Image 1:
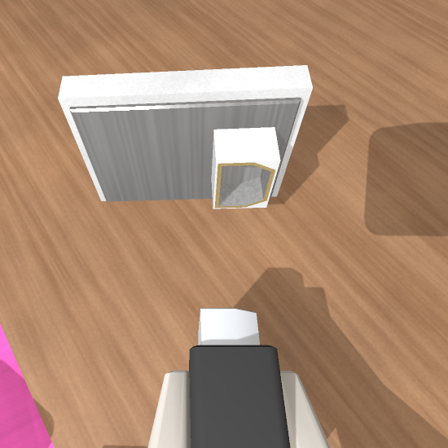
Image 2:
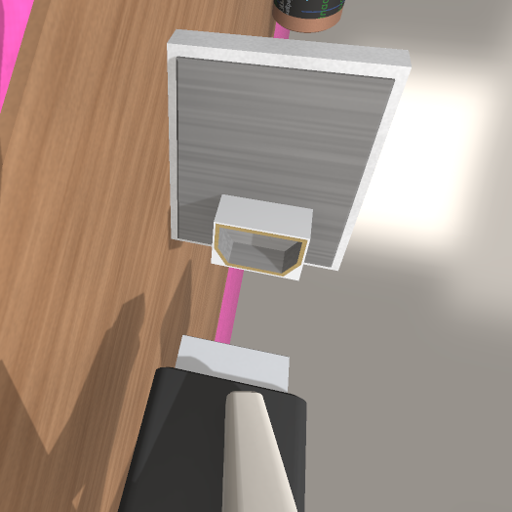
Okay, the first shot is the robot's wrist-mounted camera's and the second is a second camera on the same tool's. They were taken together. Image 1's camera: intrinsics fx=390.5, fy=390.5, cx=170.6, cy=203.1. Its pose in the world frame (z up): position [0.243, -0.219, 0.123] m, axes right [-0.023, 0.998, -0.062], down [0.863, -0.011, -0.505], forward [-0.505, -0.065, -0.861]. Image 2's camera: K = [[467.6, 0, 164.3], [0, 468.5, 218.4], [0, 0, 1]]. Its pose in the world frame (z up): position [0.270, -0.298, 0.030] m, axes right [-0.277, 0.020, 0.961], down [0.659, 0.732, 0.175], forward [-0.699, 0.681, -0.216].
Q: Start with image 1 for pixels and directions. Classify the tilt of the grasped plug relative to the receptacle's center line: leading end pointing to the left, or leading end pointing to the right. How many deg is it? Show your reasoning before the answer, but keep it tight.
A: Leading end at (225, 321)
20 mm back along its center line: (231, 415)
If it were straight, that would be at (231, 416)
The difference has a component of 0.5 px to the right
At about 4.73 px/mm, that's 0.5 / 4.73 = 0.1 mm
Its tail end leans asin(0.1 / 20) = 0° that way
=> 0°

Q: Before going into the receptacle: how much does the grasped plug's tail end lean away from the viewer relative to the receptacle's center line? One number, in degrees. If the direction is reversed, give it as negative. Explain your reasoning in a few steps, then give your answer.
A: If it were straight, the grasped plug would be seen about 76° from end-on
It's seen about 74° from end-on
Its tail end leans 76 - 74 = 2° toward the viewer, so its leading end points away from the viewer
=> -2

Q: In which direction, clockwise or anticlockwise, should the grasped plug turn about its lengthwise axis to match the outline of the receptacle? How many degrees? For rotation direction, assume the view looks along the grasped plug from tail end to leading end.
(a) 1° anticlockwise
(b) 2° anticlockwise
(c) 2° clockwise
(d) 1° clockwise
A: b
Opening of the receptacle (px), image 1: (243, 187)
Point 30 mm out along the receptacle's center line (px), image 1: (254, 288)
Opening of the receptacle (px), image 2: (257, 251)
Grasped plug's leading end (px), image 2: (231, 361)
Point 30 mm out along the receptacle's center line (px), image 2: (238, 348)
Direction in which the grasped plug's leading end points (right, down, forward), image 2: [0.23, -0.68, 0.70]
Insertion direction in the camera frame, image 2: [0.28, -0.67, 0.69]
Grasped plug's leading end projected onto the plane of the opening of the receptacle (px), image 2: (258, 231)
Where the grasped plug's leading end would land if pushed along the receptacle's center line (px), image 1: (216, 189)
